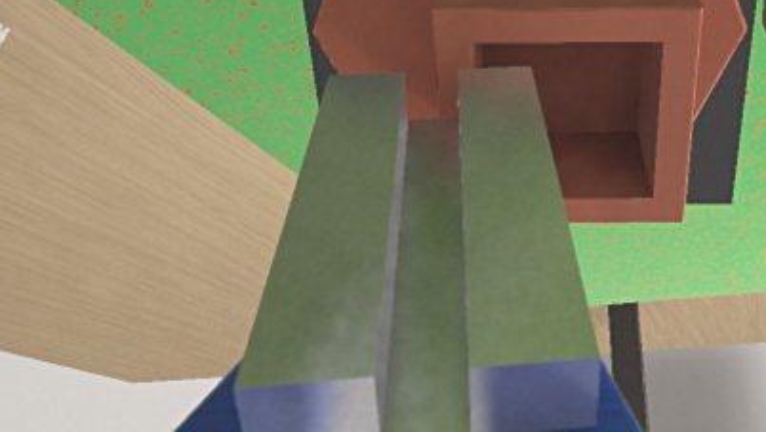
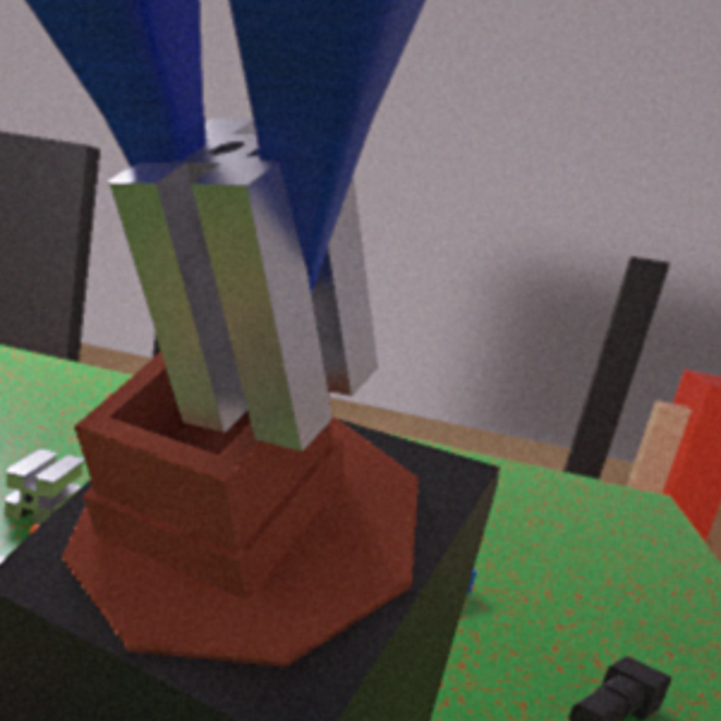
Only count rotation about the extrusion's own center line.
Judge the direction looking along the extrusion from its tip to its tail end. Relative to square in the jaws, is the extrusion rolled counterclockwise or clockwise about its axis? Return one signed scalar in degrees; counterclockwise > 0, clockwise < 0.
1

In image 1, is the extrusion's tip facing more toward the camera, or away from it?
away
